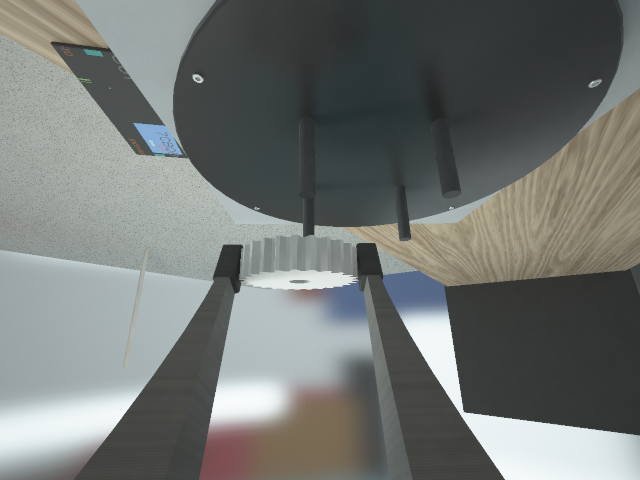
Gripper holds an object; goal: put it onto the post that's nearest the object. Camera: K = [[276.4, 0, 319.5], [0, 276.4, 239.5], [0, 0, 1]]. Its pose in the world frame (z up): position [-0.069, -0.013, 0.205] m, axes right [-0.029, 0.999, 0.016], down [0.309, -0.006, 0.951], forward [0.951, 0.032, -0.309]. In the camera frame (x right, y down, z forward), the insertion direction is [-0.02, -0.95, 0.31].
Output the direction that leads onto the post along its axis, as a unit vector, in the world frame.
[0.00, 0.00, -1.00]

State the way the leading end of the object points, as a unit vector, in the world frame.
[0.00, 0.00, -1.00]

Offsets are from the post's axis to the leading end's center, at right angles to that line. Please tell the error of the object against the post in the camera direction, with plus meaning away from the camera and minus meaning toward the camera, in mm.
+9.2 mm

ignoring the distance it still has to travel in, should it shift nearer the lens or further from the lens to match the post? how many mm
nearer the lens, 9.2 mm

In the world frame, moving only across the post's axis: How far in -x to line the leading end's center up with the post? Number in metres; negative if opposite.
0.0091

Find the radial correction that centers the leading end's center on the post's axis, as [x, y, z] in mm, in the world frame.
[-9.1, 3.8, 0.0]
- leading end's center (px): (300, 252)
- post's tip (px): (307, 194)
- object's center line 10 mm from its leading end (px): (300, 273)
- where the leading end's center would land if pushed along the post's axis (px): (300, 202)
